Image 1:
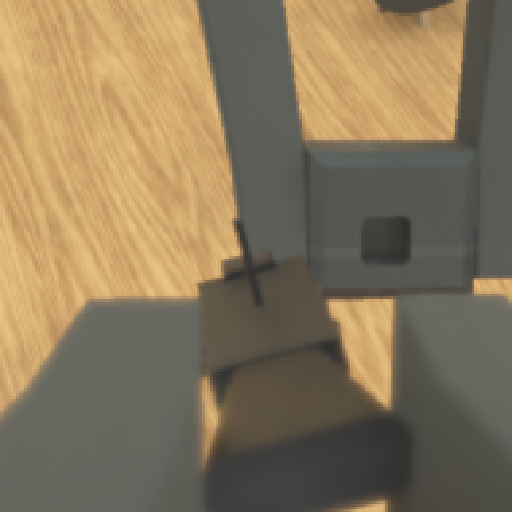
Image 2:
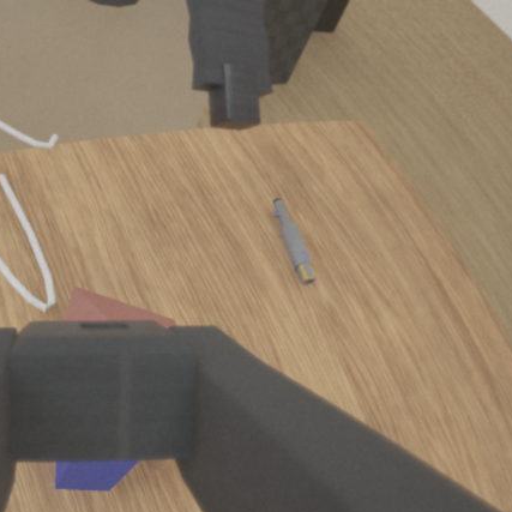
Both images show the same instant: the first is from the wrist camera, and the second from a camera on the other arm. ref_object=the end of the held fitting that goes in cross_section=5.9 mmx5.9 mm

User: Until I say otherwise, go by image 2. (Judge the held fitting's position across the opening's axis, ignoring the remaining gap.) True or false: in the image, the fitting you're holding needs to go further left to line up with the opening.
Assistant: True

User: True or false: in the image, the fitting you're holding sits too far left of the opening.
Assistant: False

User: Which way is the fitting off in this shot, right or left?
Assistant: It's off to the right.
